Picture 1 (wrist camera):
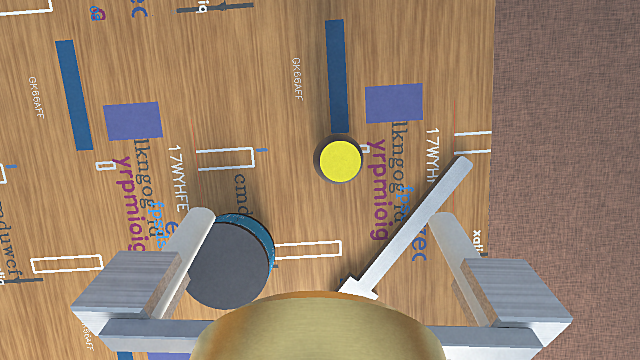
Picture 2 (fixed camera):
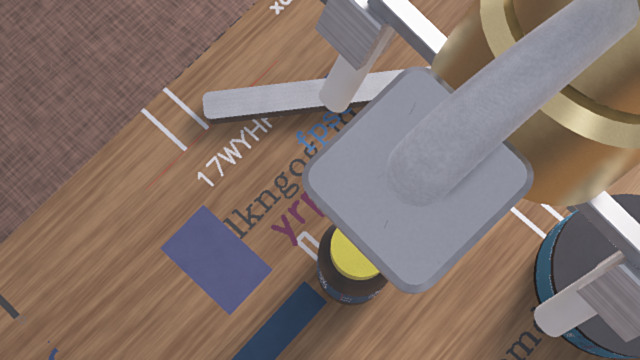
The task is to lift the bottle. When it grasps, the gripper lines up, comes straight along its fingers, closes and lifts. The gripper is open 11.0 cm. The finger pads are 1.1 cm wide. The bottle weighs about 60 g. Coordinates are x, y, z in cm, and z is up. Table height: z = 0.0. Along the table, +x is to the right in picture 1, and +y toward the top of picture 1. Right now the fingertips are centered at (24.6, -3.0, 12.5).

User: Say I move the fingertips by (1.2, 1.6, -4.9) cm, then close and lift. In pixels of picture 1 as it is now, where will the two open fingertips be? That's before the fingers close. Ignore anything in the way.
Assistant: (261, 172) and (416, 175)

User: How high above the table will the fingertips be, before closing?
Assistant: 7.6 cm

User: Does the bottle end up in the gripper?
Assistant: No

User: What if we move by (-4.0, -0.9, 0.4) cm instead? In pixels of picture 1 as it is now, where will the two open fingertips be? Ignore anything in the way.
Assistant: (137, 233) and (351, 237)

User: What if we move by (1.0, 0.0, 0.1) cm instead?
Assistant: (235, 213) and (447, 218)

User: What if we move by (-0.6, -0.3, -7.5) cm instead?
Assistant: (247, 192) and (381, 195)

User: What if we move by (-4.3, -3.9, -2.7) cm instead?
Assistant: (172, 259) and (340, 263)
